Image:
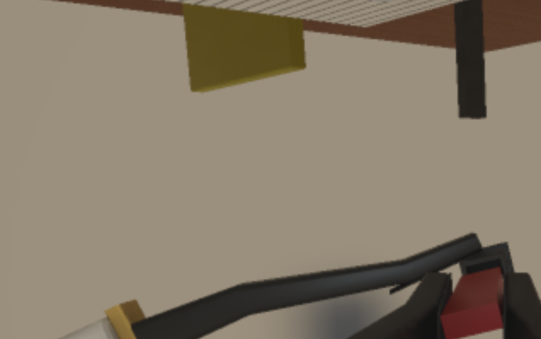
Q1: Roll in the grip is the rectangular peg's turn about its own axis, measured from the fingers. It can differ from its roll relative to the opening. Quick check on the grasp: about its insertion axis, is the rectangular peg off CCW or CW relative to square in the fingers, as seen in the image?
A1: CCW
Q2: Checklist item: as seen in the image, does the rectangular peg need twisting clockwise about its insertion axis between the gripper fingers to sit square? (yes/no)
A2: Yes
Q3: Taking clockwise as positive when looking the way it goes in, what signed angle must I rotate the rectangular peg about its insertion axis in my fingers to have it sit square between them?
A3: 14°
